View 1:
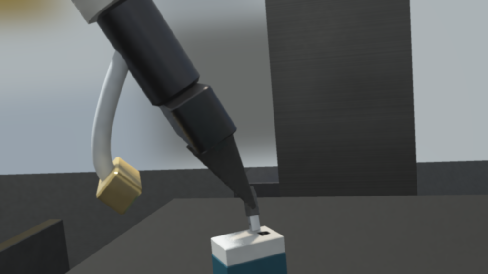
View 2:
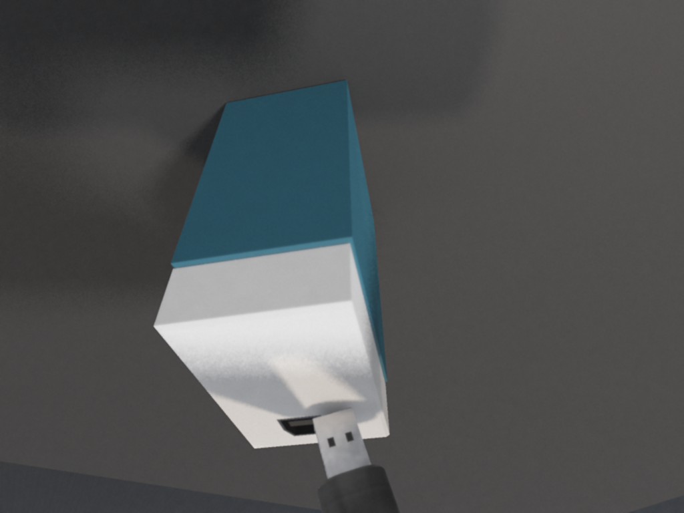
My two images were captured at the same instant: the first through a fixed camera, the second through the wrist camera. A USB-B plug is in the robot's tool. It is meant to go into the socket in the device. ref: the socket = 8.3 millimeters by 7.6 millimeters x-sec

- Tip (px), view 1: (255, 230)
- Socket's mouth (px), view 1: (264, 233)
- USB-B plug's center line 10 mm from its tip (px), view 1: (253, 218)
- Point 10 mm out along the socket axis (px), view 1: (263, 221)
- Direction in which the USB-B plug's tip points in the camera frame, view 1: [0.17, 0.98, -0.14]
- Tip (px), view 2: (333, 420)
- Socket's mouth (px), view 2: (303, 426)
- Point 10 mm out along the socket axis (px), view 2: (301, 475)
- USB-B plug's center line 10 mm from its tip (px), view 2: (347, 469)
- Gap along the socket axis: 1 mm
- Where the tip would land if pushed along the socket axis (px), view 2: (333, 414)
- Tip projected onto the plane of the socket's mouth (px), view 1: (255, 232)
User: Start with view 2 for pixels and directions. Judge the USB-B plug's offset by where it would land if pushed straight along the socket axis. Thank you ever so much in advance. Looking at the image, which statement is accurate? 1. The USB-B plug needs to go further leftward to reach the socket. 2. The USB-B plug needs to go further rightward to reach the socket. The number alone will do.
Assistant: 1
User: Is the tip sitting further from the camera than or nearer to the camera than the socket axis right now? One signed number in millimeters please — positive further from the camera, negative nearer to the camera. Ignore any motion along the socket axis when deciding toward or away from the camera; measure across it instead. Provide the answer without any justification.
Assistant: -6
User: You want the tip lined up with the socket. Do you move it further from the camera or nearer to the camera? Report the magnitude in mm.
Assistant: 6 mm further
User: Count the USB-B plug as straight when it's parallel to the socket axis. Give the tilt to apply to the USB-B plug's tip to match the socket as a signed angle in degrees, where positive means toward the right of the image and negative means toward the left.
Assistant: +16°
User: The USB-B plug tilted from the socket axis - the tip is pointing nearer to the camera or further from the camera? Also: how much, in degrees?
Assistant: 2° further
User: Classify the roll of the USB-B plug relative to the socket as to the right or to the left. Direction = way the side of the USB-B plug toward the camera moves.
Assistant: Right
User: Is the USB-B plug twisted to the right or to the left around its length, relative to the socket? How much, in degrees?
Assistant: 9° right
